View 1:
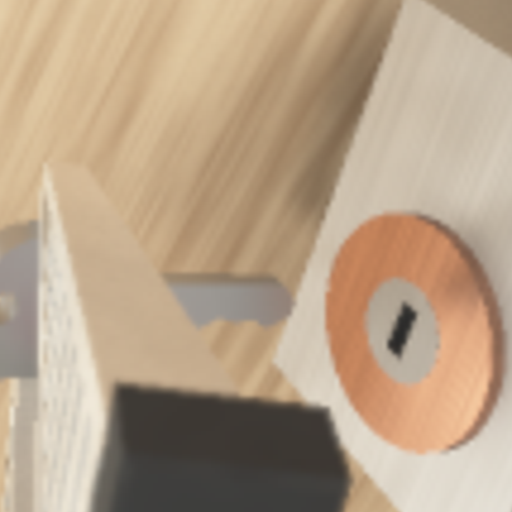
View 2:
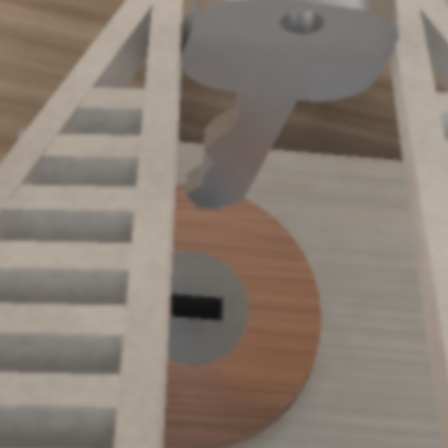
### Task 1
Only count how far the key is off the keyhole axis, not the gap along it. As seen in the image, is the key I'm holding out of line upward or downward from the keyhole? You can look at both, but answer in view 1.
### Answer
upward

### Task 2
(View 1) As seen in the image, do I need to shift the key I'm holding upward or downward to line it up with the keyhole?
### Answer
downward

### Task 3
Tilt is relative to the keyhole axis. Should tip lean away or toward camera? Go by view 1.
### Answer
toward

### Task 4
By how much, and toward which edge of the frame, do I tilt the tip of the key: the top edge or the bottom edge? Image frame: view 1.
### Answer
3° toward the top edge

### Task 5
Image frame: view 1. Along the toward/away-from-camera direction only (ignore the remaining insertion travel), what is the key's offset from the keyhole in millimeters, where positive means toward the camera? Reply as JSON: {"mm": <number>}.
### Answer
{"mm": -4.6}

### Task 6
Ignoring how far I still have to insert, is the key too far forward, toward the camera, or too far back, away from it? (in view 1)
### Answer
It's too far back.
